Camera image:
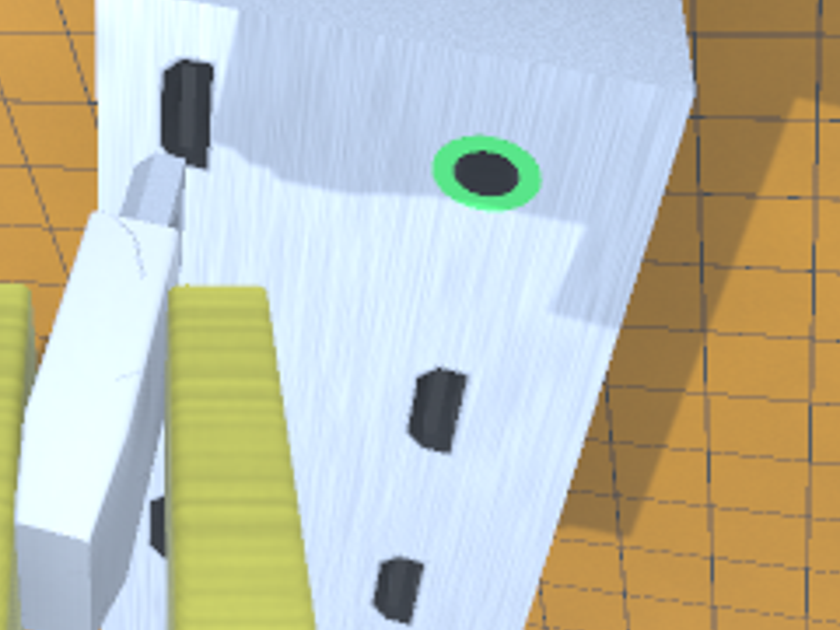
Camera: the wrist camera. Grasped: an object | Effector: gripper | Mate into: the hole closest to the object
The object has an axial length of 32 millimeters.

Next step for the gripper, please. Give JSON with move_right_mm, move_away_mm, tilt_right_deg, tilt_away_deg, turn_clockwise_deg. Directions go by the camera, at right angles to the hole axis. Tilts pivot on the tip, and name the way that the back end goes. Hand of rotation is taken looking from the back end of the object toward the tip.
{"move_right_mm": 0.0, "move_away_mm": 0.0, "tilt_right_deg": -1, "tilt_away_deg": 0, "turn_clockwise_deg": 0}
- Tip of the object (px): (159, 205)
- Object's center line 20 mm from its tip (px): (101, 415)
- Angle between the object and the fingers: 16 deg
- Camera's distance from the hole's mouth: 13.1 cm
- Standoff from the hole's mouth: 11 mm
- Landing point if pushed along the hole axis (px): (186, 113)
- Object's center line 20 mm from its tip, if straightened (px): (98, 415)
